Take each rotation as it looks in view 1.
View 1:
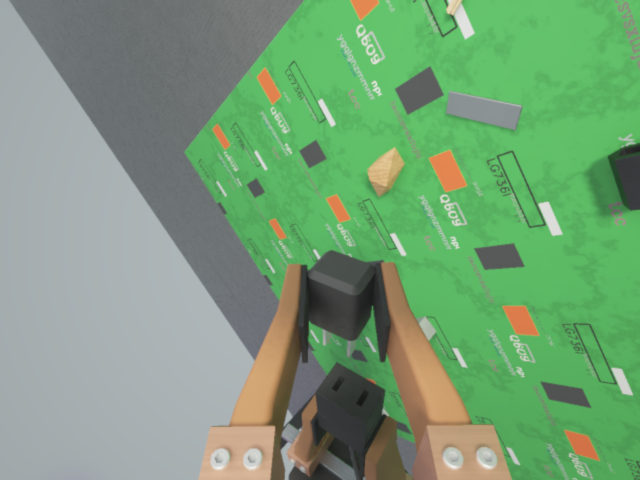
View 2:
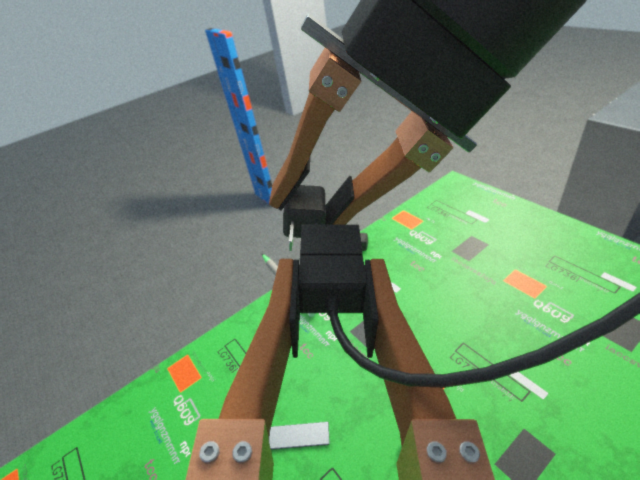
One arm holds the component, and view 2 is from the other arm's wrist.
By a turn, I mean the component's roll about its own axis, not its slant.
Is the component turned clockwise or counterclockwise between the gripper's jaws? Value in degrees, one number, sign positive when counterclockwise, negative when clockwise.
-30
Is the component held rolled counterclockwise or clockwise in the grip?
Clockwise
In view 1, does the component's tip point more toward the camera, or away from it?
Away
